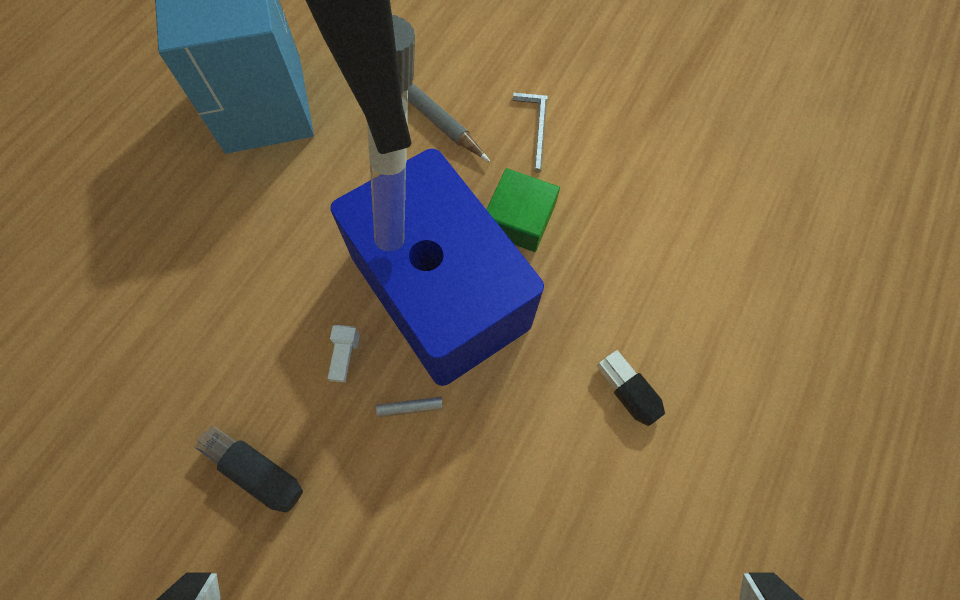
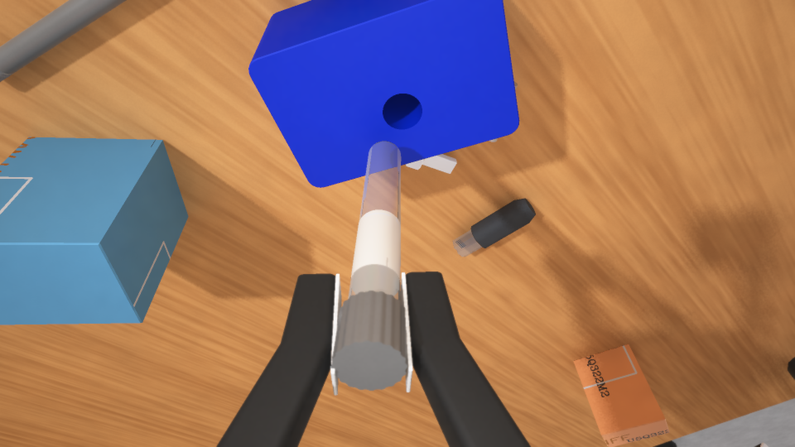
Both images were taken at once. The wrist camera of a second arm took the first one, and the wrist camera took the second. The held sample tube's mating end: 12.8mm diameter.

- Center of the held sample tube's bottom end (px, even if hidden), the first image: (389, 240)
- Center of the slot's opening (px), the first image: (426, 255)
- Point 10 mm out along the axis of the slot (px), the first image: (424, 245)
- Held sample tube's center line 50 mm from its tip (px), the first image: (388, 162)
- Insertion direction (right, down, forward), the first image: [-0.02, 0.37, 0.93]
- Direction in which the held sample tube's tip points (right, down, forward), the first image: [-0.13, 0.46, 0.88]
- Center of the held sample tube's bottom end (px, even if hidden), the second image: (384, 155)
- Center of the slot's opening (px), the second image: (402, 112)
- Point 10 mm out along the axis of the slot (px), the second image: (404, 125)
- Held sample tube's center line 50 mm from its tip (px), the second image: (379, 226)
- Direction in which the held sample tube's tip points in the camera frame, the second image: [0.00, -0.57, 0.82]
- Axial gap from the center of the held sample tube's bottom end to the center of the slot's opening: 8.8 mm
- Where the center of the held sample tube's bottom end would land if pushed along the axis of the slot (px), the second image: (384, 143)
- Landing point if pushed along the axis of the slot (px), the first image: (391, 249)
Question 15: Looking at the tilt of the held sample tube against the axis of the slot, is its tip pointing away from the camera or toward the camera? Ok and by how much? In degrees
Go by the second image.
Away, 8 deg
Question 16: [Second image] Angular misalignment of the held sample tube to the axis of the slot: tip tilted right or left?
Right
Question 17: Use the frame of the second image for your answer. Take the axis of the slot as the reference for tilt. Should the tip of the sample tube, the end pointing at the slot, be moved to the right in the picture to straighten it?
No
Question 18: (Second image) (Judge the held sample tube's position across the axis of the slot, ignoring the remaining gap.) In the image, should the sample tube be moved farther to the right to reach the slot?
Yes
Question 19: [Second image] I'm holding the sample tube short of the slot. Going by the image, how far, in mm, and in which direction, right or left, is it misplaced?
8.4 mm, left
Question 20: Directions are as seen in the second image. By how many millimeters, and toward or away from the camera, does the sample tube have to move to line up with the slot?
13.2 mm toward the camera.
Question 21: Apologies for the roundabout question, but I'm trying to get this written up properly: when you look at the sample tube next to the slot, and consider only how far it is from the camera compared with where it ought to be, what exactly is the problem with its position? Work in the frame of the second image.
It's too far from the camera
